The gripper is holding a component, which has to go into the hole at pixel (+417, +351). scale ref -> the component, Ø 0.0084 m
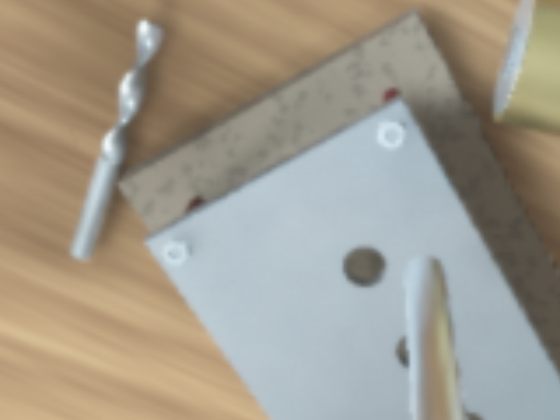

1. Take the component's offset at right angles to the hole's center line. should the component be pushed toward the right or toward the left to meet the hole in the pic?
toward the left

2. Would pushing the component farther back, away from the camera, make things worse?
No

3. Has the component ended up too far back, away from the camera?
No
